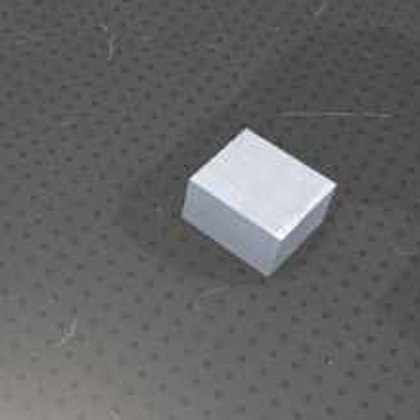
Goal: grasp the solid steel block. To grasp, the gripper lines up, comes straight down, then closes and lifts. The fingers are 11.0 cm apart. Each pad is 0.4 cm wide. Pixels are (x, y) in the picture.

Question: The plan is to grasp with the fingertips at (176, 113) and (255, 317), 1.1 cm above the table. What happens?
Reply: It slips out as the fingers close.
